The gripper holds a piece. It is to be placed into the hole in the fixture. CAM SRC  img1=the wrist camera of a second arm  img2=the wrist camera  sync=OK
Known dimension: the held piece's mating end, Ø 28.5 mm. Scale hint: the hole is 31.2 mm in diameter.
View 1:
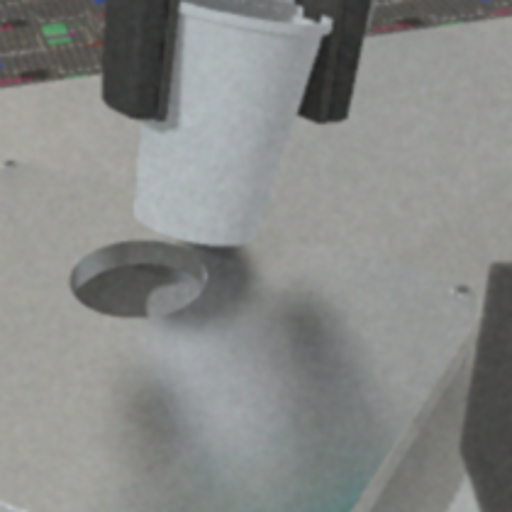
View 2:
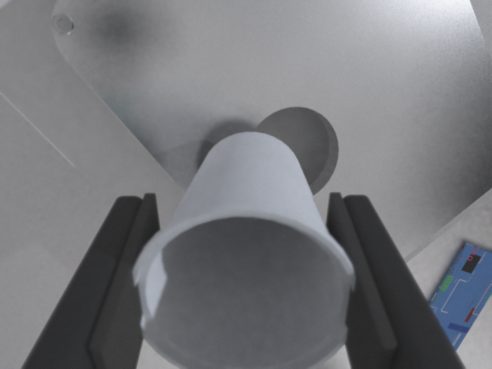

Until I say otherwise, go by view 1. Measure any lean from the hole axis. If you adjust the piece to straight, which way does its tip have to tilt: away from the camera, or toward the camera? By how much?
Away from the camera, 14.1 degrees
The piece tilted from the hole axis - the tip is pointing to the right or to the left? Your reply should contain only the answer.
Left
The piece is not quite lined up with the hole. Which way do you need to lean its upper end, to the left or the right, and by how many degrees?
To the left, 12.8°
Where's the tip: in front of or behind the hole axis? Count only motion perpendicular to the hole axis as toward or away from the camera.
Behind
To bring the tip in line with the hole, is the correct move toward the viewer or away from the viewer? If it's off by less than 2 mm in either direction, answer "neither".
Toward
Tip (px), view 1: (195, 222)
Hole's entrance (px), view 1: (138, 277)
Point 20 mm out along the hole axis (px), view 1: (133, 201)
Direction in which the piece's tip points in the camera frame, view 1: [-0.18, 0.93, 0.31]
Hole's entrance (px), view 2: (292, 157)
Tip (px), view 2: (251, 179)
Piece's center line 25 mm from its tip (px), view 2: (248, 228)
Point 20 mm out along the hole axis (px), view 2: (320, 177)
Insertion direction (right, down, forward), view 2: [-0.27, -0.32, 0.91]
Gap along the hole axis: 0.008 m
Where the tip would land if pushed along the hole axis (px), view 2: (243, 170)
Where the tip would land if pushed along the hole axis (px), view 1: (196, 253)
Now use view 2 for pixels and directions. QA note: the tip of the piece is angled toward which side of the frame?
Right
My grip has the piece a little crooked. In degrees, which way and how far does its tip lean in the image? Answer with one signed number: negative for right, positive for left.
-17.2°
